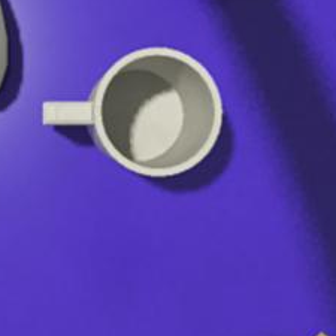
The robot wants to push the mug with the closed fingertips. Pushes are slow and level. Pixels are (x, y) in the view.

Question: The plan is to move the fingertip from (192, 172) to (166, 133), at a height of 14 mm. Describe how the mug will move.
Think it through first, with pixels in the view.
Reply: In the view, it goes mostly up.
The center of mass is at (134, 113). Projected to the push's height, it's at (128, 114).
The push's line passes right of the center of mass.
Pushing up, right of the center of mass, turns it counterclockwise.
Answer: It slides, and turns counterclockwise by about 15° (seen from above).
